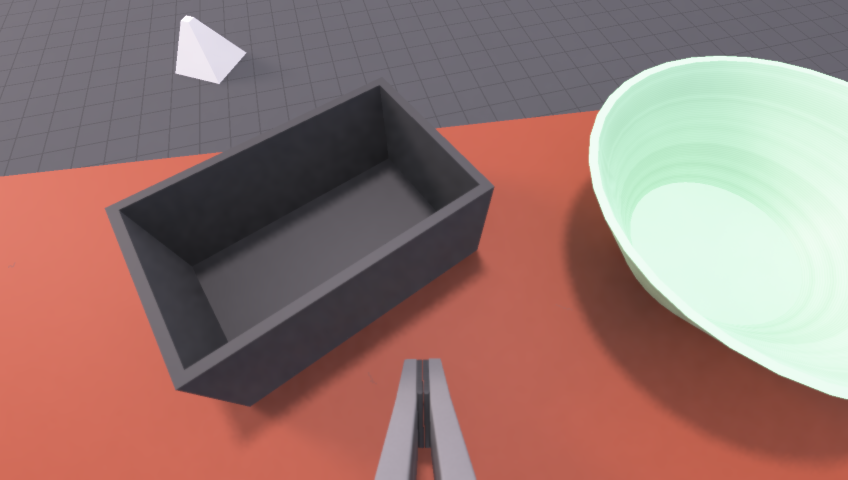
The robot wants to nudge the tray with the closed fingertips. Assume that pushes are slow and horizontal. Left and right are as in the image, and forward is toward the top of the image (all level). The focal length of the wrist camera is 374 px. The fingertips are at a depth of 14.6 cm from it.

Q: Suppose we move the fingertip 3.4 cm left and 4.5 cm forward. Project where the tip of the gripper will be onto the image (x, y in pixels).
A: (347, 278)

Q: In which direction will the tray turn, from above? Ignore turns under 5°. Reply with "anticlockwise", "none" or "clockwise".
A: none

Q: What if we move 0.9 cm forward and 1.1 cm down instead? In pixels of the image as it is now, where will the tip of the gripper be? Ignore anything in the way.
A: (422, 366)

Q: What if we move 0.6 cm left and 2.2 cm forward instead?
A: (409, 327)
